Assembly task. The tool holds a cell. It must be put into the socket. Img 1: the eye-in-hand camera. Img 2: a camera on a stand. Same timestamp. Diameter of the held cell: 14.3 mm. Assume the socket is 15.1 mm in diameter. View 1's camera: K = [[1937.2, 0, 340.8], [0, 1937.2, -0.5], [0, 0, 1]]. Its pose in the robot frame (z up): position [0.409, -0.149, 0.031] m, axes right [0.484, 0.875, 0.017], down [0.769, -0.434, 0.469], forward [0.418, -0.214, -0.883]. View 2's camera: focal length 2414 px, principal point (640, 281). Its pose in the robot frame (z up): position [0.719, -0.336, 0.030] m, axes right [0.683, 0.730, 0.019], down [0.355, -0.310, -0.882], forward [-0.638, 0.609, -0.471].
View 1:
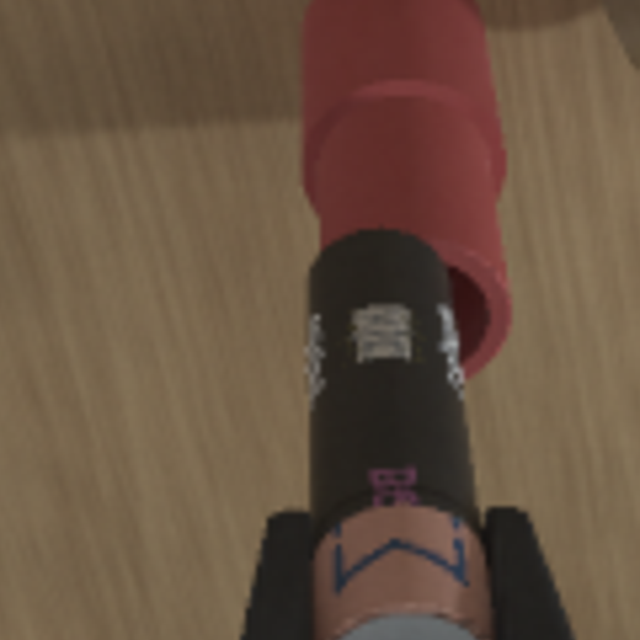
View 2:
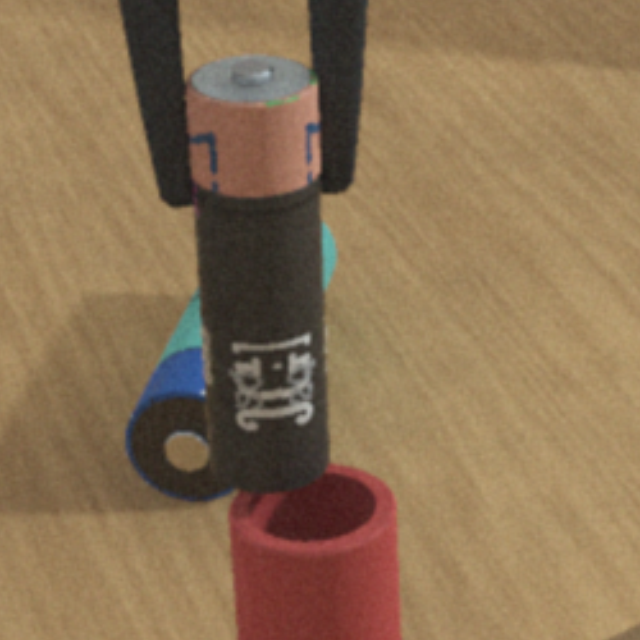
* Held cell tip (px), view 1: (377, 284)
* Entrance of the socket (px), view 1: (416, 319)
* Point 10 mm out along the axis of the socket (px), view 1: (421, 382)
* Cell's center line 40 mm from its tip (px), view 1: (399, 580)
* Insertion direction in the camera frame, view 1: [-0.02, -0.47, 0.88]
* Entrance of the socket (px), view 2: (312, 506)
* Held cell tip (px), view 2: (270, 463)
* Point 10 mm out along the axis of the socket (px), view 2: (308, 433)
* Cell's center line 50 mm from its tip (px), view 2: (251, 77)
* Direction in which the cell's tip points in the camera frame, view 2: [-0.03, 0.88, 0.47]
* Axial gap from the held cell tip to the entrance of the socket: 2.6 mm
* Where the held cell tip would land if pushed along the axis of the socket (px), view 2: (271, 481)
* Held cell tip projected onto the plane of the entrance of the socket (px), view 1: (376, 269)
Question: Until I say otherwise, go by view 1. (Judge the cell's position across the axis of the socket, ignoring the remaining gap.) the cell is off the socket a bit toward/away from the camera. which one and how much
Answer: toward, 6.6 mm
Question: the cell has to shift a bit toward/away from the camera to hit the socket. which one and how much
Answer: away, 6.6 mm
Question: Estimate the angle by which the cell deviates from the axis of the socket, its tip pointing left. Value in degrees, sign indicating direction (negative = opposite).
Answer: 1
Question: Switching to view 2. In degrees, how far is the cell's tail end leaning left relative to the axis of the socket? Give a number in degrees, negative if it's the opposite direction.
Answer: -1
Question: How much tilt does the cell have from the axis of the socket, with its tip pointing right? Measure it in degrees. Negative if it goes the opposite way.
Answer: -1
